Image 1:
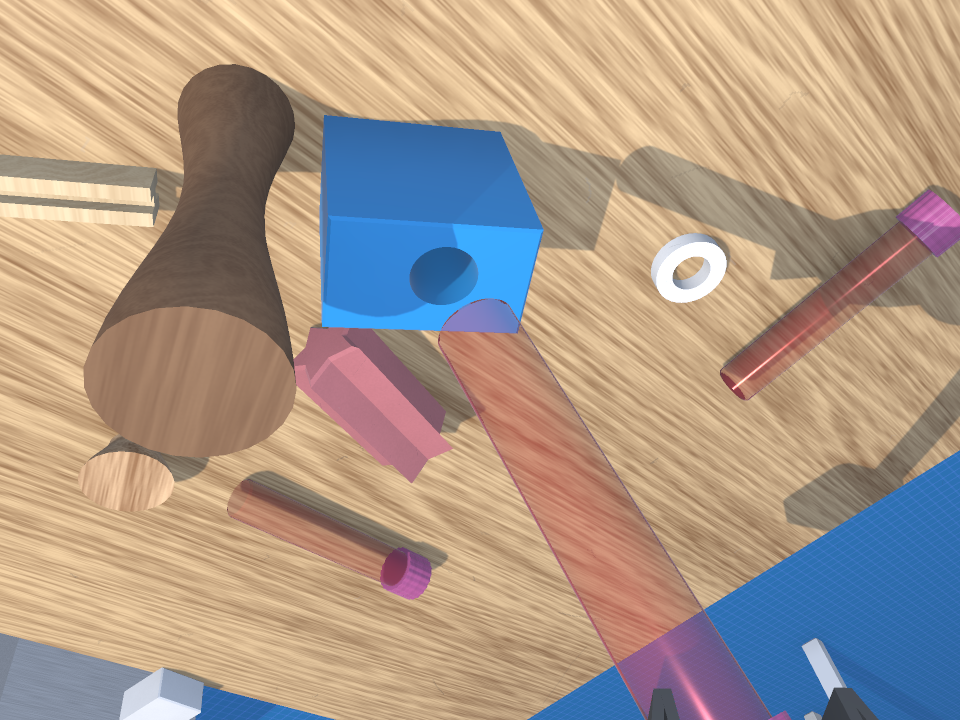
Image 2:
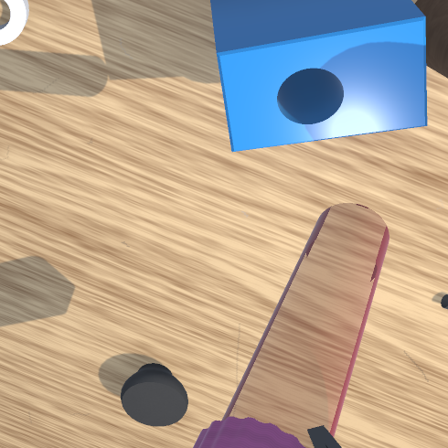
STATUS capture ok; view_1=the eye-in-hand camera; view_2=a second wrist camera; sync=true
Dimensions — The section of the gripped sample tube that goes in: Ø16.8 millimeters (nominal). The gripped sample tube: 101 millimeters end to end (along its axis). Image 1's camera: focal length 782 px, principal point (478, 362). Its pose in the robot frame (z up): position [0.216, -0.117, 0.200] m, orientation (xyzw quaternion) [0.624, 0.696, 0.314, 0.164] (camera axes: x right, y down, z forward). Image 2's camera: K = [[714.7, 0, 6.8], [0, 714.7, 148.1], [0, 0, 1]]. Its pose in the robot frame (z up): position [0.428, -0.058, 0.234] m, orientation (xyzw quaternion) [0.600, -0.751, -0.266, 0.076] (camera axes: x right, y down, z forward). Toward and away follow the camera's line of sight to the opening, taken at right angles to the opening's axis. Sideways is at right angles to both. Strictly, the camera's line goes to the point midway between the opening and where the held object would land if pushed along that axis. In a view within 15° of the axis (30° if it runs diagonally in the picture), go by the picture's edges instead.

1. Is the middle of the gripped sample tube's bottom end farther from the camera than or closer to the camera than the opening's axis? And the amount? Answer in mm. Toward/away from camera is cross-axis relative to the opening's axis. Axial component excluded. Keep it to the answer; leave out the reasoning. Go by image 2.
farther, 17.4 mm

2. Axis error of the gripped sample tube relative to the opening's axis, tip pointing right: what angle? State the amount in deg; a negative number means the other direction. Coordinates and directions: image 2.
+16

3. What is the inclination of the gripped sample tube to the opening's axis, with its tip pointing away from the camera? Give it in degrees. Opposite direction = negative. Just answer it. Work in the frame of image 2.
+14
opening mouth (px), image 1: (444, 276)
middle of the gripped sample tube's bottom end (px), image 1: (473, 324)
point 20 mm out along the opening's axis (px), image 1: (454, 322)
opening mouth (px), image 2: (310, 96)
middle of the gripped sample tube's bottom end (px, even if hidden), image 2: (352, 231)
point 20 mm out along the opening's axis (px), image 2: (321, 128)
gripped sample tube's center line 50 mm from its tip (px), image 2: (310, 342)
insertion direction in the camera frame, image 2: [0.20, -0.49, 0.85]
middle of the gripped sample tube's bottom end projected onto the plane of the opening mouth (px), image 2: (322, 146)
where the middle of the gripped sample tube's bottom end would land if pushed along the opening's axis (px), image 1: (445, 217)
